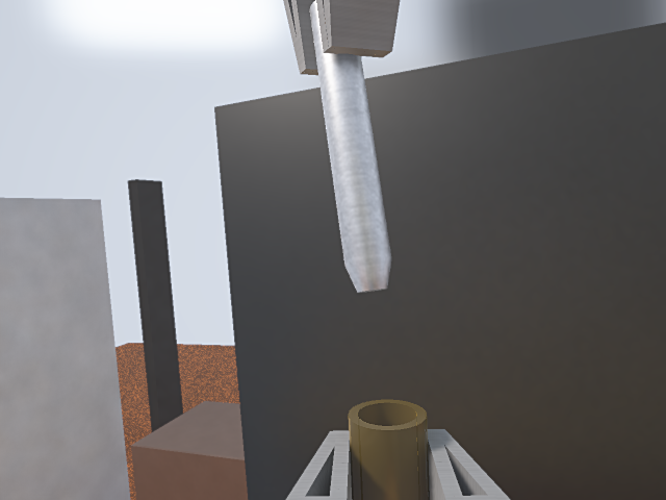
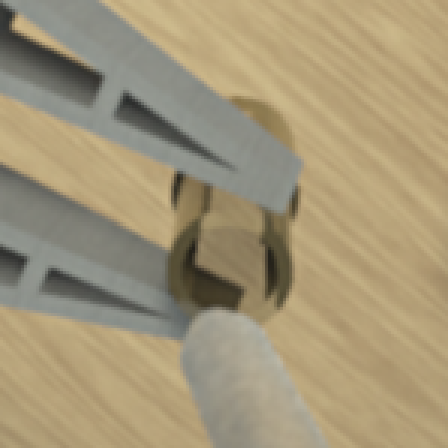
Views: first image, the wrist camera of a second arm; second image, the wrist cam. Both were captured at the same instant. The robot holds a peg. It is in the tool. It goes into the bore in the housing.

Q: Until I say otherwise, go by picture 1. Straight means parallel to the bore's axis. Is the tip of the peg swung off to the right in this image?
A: Yes.
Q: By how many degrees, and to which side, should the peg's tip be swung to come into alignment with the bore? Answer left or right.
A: 6.0 degrees, left
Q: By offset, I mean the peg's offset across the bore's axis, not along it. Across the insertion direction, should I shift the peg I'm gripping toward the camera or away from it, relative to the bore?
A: I should shift it away from the camera.
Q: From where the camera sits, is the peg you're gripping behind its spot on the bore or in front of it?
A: In front
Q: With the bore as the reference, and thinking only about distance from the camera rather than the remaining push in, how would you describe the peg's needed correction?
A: Further from the camera
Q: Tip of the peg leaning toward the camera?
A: Yes
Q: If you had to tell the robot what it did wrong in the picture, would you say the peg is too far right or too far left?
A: I'd say it's too far left.
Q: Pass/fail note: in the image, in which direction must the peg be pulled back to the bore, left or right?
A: Right
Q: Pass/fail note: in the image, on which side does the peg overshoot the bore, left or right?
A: Left
